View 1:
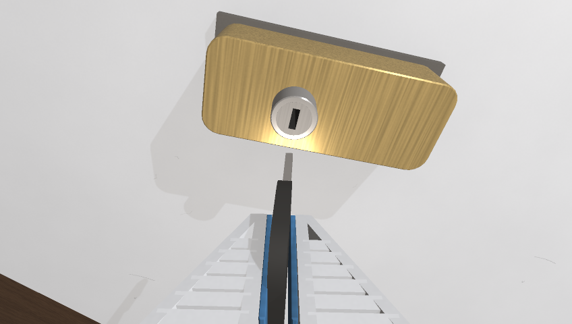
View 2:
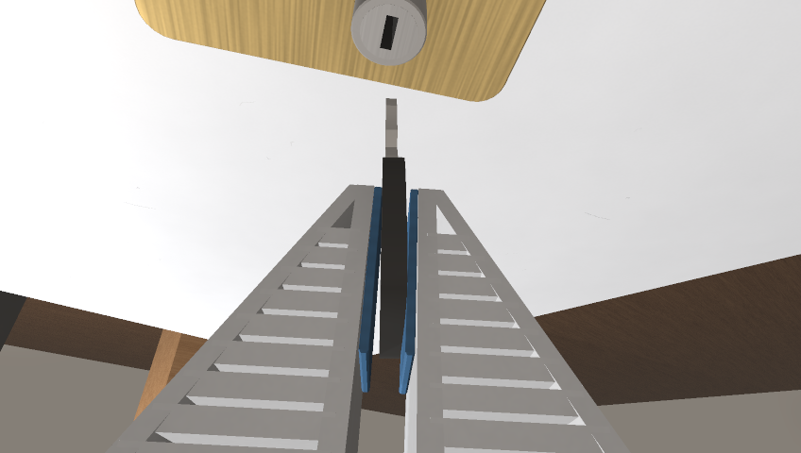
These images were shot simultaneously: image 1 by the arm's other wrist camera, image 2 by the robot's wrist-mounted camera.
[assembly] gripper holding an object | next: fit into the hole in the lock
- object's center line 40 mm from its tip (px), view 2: (391, 279)
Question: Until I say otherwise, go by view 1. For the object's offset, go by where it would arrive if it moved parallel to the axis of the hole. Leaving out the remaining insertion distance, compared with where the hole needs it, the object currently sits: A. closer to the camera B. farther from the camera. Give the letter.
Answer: B
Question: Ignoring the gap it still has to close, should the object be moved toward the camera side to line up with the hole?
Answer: Yes
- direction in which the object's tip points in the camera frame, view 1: [0.06, -0.54, 0.84]
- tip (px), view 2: (391, 103)
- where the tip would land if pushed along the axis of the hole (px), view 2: (395, 30)
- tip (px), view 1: (289, 158)
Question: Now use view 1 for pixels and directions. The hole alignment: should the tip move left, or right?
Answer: right
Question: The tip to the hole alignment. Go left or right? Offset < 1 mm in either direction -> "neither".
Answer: right
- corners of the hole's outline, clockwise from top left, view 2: (386, 14), (398, 17), (391, 50), (379, 47)
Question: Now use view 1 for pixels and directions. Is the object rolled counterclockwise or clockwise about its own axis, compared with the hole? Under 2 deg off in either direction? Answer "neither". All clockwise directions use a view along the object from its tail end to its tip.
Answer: counterclockwise
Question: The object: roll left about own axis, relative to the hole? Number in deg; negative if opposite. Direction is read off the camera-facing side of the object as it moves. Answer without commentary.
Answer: 10
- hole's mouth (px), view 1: (294, 119)
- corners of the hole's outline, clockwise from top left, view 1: (292, 108), (300, 109), (295, 129), (288, 128)
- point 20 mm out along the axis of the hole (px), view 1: (294, 145)
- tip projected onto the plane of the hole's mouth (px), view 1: (290, 120)
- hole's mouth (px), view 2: (388, 33)
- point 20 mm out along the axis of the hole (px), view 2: (385, 85)
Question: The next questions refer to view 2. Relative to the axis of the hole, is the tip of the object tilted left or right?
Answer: left
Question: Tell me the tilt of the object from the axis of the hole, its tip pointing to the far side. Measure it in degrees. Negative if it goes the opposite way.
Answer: 1
